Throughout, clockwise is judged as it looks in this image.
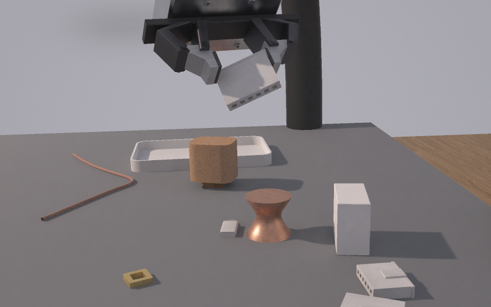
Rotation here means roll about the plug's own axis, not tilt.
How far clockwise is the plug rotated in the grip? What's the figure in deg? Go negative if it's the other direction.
-31
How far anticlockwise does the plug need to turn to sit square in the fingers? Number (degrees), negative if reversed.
-31
